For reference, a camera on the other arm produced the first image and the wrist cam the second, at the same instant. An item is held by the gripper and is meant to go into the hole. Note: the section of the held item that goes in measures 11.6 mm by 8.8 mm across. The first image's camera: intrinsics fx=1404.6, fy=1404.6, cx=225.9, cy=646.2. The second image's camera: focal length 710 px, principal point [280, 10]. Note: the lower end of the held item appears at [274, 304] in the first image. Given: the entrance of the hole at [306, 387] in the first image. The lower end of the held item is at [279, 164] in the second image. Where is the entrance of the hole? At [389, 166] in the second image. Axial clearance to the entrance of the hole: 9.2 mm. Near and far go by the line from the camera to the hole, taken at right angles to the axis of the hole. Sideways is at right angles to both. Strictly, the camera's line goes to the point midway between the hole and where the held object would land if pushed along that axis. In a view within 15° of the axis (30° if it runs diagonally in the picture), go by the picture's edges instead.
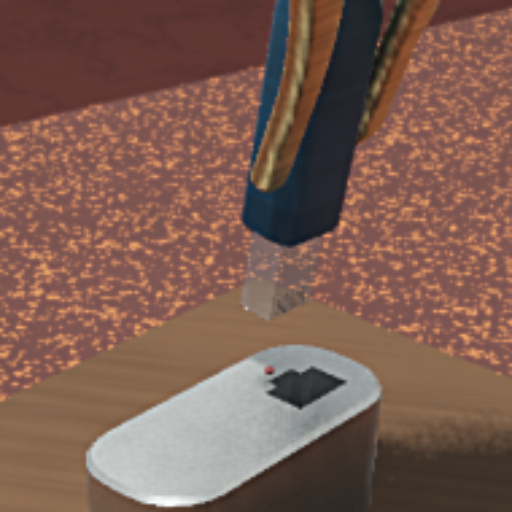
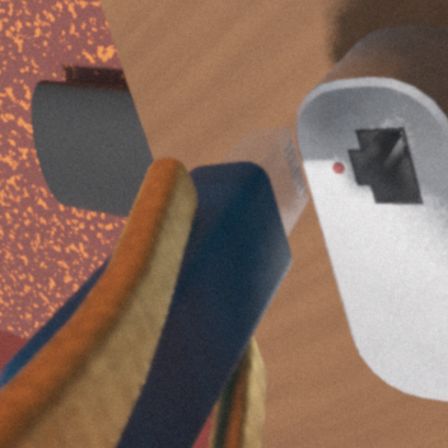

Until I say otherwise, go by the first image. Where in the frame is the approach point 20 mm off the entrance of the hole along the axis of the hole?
[312, 279]
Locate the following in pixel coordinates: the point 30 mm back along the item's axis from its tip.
[305, 139]
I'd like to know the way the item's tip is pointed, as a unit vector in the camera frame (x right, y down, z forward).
[-0.14, 0.72, 0.67]
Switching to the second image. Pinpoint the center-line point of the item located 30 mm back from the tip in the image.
[188, 290]
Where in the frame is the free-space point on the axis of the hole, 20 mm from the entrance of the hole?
[340, 246]
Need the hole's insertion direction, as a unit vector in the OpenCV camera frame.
[0.44, -0.32, 0.84]
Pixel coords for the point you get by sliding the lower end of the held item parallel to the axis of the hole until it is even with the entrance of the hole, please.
[305, 134]
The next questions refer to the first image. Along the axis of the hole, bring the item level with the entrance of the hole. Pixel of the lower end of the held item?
[273, 351]
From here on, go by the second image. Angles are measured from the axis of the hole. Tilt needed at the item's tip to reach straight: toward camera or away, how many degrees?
Toward, 7°
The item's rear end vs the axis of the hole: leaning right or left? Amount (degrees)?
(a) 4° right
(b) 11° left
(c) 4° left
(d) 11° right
a
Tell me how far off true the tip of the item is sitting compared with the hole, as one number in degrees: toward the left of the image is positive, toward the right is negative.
4°
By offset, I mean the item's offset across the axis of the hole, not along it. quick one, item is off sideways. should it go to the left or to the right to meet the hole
to the right
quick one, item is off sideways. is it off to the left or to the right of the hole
to the left
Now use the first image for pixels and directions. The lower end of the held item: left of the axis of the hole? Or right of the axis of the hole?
Left
